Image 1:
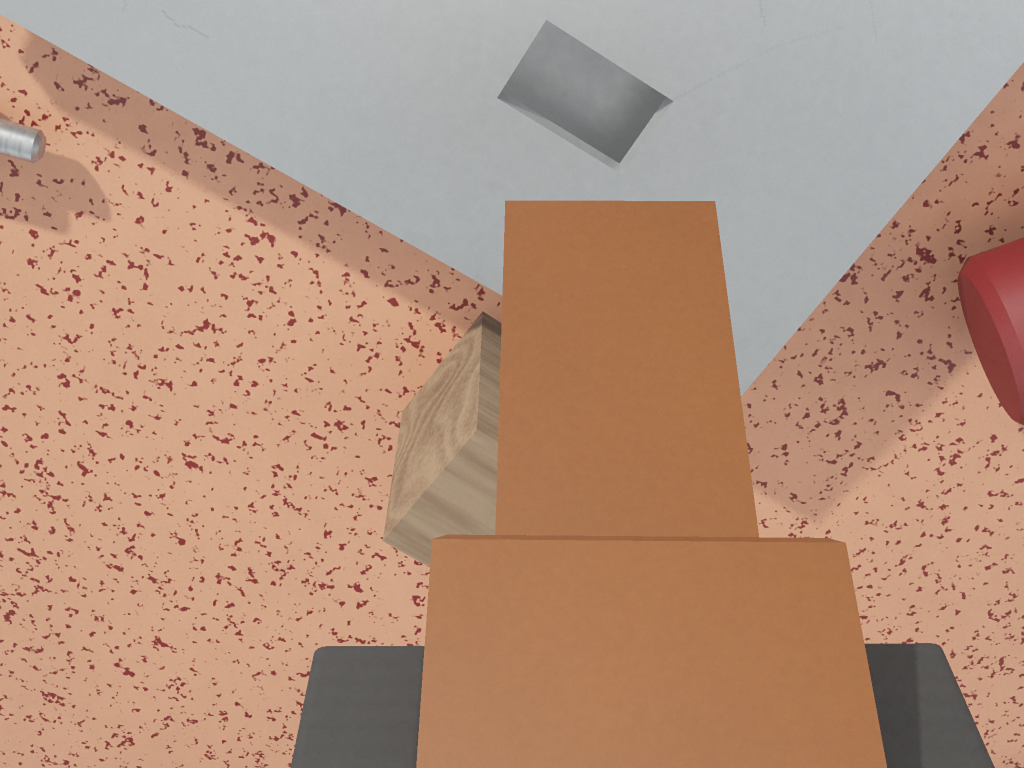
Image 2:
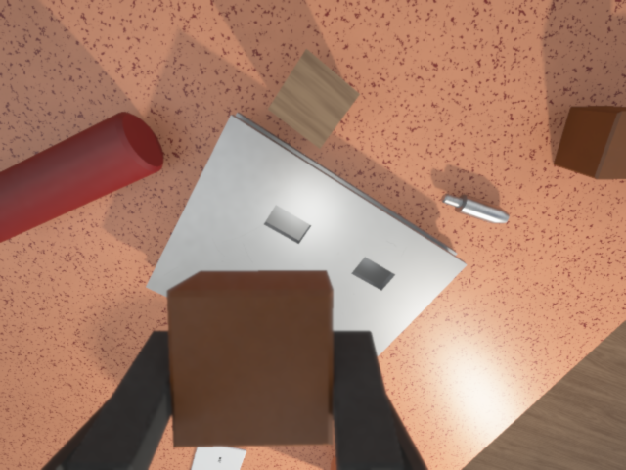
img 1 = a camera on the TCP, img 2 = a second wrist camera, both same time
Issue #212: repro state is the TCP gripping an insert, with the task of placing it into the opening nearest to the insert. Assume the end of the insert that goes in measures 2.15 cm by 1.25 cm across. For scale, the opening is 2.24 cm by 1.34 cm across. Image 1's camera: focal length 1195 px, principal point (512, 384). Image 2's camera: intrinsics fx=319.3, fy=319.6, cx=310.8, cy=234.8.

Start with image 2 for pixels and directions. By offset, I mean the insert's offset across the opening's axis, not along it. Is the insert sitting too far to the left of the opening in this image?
No

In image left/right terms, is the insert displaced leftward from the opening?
No

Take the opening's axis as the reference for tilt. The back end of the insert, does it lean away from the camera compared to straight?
No

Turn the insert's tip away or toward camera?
toward

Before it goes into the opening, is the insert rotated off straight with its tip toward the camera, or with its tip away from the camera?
It's rotated with its tip away from the camera.

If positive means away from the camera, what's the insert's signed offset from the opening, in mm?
+1.4 mm

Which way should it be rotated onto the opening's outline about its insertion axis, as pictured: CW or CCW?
CW
